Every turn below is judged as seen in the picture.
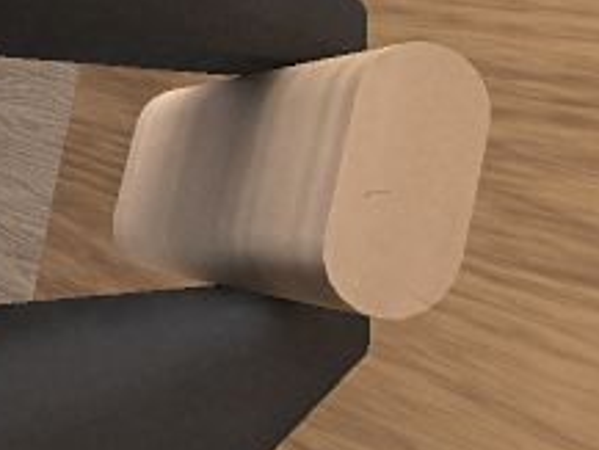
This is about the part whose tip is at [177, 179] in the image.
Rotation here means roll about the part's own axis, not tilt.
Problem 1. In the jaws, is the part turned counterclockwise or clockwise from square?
clockwise
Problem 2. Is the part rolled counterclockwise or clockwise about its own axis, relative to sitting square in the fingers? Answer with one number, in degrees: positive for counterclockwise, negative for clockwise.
-13
